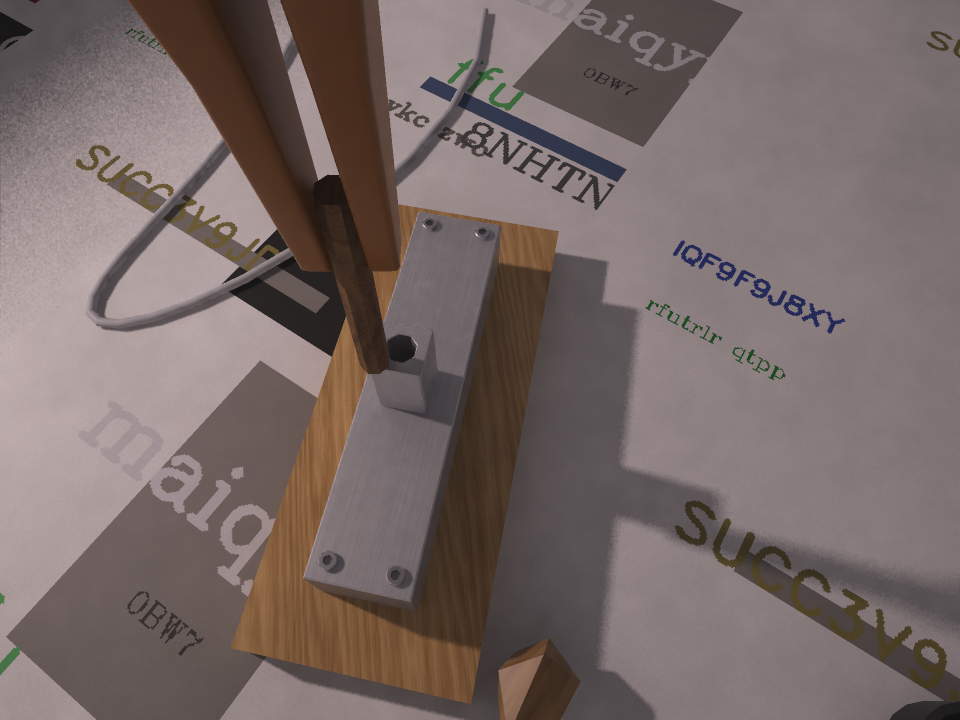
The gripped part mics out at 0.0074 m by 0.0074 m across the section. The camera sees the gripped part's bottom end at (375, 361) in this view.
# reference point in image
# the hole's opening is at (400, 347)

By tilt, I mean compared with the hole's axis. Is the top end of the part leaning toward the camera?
No

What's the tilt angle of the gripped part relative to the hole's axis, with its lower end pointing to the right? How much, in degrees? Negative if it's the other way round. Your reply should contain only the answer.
-1

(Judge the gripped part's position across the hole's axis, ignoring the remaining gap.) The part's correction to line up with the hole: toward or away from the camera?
Away

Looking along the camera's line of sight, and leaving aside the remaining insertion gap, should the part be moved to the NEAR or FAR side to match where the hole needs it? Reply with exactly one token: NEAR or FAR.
FAR

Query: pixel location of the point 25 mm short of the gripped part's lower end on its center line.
(362, 308)

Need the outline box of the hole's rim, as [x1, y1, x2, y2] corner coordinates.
[385, 334, 416, 361]

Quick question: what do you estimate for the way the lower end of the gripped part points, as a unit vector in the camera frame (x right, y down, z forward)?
[-0.02, 0.49, 0.87]

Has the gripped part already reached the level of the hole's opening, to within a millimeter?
Yes

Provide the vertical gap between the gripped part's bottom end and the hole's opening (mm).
0 mm

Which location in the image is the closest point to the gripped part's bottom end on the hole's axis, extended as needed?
(400, 347)

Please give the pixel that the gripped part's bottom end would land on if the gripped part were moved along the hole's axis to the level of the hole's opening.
(375, 362)

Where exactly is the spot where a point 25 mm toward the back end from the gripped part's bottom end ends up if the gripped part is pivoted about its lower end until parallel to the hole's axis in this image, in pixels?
(360, 312)
